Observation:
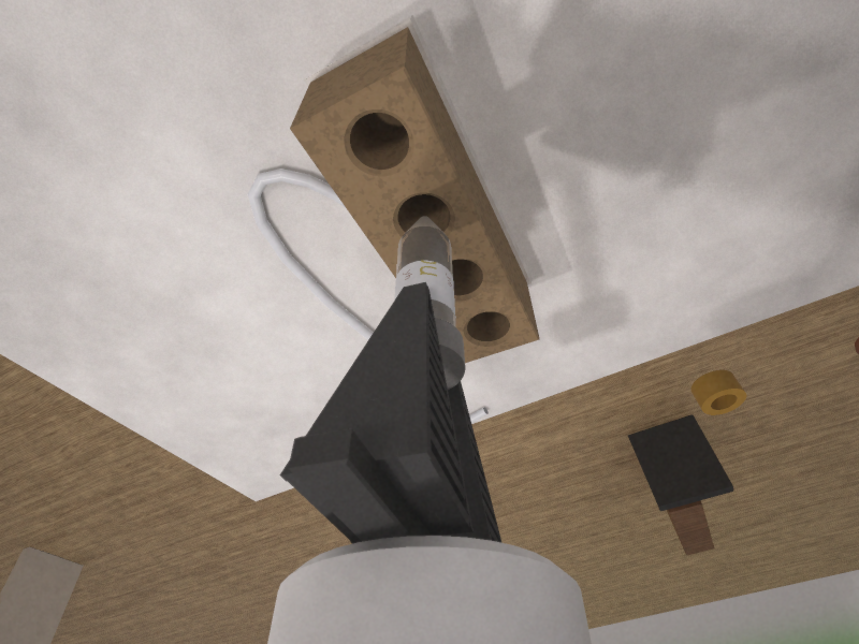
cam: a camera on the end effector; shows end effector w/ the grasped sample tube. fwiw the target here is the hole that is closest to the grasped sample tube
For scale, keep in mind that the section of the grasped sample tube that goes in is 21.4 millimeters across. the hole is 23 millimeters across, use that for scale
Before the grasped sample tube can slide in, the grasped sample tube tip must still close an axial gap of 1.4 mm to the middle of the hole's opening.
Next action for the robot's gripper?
It's lined up and straight, so slide it straight in.
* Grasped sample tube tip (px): x=424, y=221
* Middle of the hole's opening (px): x=424, y=220
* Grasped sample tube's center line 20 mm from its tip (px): x=424, y=249
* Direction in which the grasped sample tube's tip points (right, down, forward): [-0.01, -0.71, 0.70]
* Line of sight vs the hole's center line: 33 deg
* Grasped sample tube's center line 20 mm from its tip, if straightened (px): x=424, y=249
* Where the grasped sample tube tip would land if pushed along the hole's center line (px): x=424, y=219
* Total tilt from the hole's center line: 0 deg
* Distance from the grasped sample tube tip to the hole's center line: 0.05 cm
